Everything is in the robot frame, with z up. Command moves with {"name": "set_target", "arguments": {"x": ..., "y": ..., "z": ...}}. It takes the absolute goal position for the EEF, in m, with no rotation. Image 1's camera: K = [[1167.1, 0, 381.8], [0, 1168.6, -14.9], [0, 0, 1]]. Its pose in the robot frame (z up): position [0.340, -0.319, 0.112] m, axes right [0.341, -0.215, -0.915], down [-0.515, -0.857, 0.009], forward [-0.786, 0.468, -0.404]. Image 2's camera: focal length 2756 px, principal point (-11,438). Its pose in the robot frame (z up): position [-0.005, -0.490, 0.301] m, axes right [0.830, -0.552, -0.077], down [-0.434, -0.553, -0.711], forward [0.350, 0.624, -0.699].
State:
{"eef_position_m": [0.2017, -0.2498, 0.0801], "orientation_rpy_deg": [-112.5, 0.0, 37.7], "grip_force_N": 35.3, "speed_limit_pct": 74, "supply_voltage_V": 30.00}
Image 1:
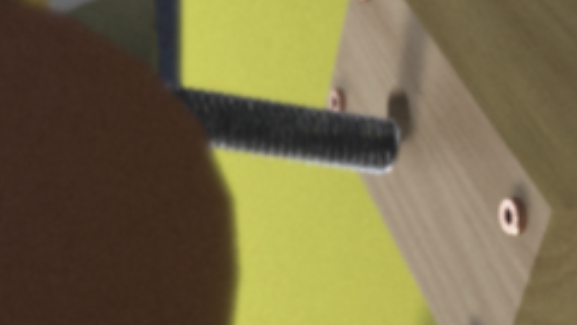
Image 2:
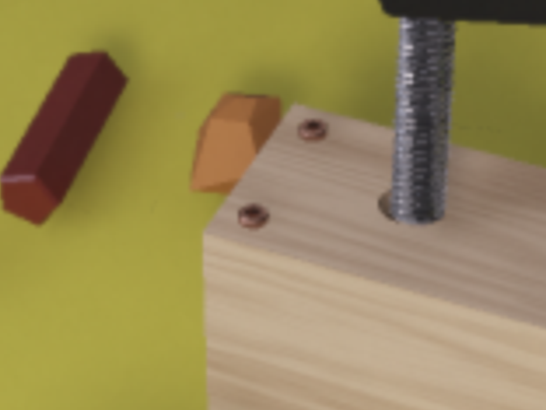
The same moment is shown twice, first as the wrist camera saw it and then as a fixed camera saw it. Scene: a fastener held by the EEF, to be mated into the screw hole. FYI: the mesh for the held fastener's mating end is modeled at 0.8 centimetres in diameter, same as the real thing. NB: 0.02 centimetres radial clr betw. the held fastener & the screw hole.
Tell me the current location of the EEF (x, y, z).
[0.2017, -0.2498, 0.0801]
